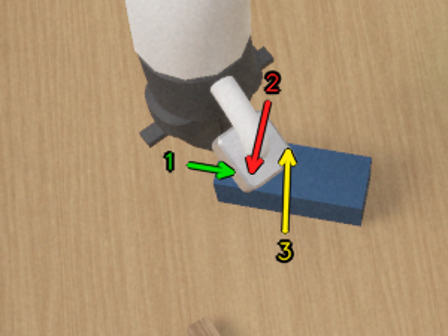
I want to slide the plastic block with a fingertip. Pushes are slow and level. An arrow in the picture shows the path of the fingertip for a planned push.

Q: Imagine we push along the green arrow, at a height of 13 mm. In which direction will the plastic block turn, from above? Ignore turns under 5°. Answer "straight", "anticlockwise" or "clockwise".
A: straight

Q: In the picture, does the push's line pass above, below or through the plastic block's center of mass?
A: Through it

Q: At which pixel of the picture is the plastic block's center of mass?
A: (293, 179)

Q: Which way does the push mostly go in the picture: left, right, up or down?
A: right

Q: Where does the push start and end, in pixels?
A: From (189, 165) to (231, 172)
